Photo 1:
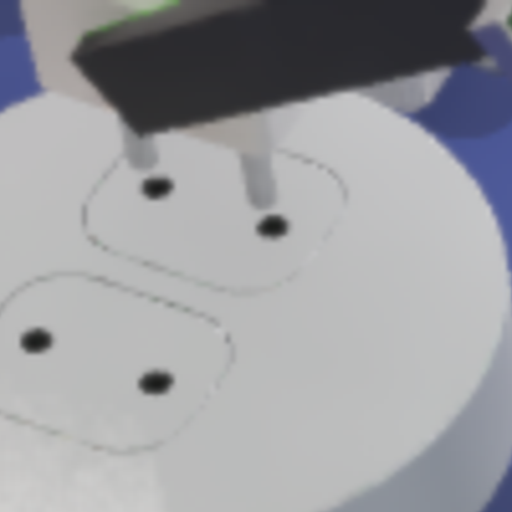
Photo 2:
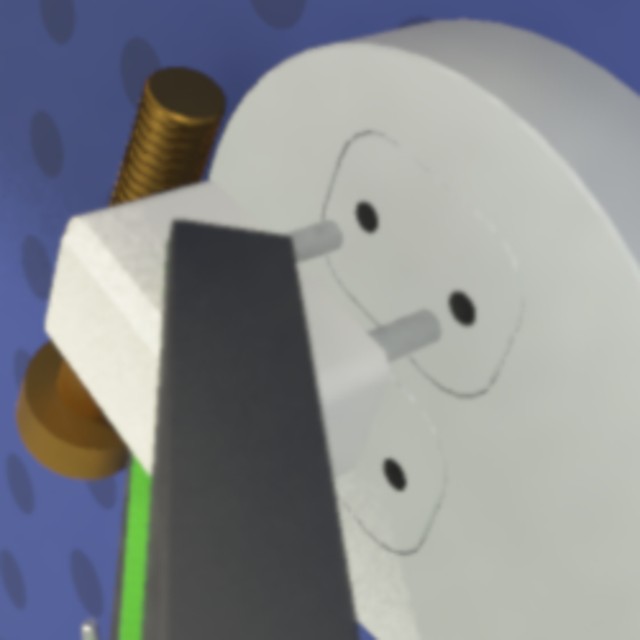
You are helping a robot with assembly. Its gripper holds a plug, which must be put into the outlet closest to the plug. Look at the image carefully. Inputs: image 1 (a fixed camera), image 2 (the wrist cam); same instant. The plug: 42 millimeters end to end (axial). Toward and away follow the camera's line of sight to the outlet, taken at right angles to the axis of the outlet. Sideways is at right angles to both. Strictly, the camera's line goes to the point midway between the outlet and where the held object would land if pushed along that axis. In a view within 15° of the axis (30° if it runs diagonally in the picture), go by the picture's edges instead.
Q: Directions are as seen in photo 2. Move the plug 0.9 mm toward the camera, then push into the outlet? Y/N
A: Yes. It's already straight, so go ahead.
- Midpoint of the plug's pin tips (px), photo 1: (203, 182)
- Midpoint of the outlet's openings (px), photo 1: (215, 207)
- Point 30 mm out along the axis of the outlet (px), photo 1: (175, 48)
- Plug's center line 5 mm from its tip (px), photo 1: (198, 156)
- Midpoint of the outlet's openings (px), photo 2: (412, 260)
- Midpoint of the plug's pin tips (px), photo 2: (380, 277)
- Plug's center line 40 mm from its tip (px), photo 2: (135, 369)
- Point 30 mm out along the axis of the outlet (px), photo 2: (240, 328)
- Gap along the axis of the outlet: 5.7 mm
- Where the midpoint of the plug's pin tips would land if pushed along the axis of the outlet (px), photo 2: (410, 265)
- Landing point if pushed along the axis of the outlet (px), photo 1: (210, 211)
